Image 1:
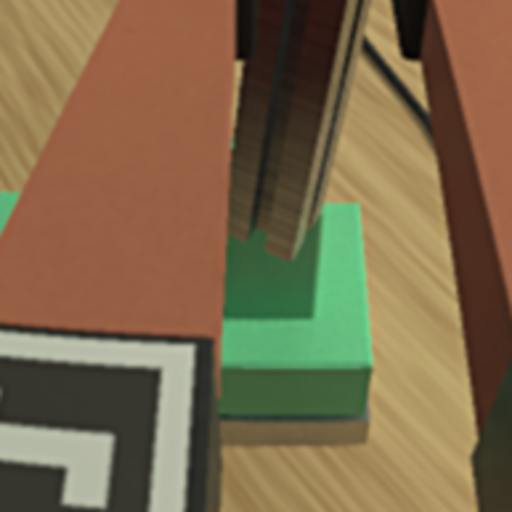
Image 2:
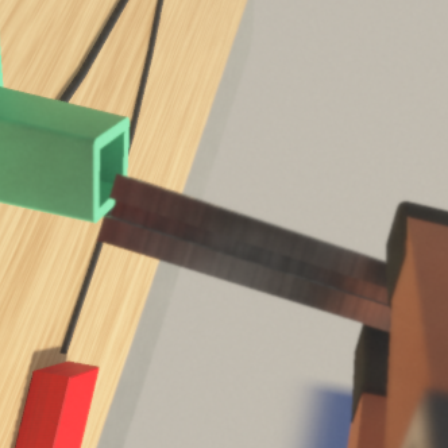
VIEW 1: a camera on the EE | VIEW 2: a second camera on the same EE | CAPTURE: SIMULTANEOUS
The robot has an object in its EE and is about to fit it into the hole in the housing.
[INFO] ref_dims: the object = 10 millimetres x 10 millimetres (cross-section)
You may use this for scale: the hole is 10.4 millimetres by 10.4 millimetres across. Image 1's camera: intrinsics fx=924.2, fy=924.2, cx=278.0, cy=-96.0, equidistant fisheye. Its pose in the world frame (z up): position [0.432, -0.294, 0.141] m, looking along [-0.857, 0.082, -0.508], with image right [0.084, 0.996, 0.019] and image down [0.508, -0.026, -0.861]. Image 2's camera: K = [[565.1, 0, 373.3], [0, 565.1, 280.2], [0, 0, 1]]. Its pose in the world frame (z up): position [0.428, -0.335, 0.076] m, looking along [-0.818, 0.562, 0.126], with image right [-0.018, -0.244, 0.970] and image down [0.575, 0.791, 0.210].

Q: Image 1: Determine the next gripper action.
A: Tilt the object's tail end 5.8° to the left, pivoting on its tip. Turn it 25.2° anticlockwise, as seen from its tail end. Shift the object 14 mm away from the viewer. Then guide it straight in.
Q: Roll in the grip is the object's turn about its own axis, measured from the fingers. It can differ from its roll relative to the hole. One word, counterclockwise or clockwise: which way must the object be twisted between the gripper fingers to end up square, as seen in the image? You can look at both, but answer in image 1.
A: counterclockwise
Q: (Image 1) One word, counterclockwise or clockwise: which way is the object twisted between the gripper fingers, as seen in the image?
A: clockwise
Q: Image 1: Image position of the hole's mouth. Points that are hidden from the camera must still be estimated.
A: (273, 176)
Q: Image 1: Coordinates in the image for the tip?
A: (272, 220)
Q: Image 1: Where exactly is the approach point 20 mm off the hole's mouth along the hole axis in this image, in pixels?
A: (275, 74)
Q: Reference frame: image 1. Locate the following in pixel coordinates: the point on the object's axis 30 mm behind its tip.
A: (304, 51)
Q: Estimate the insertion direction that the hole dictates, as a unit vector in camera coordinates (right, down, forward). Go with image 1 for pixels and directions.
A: [-0.02, 0.86, 0.51]
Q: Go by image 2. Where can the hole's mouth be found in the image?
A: (112, 169)
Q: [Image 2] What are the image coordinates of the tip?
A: (117, 207)
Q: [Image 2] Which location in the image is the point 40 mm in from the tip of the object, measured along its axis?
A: (367, 288)
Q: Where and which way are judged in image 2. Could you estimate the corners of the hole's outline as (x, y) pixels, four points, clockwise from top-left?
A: (99, 149), (124, 130), (122, 185), (99, 208)
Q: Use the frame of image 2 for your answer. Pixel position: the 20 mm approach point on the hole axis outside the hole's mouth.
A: (229, 195)
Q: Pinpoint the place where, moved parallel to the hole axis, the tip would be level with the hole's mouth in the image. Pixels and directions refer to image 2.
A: (75, 198)
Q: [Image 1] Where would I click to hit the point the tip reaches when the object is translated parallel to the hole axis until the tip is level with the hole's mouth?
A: (271, 248)
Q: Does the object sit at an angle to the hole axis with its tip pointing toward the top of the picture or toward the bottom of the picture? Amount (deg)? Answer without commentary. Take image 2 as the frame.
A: up, 5.8°
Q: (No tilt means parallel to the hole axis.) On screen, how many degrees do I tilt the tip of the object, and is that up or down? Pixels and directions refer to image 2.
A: 5.8°, down
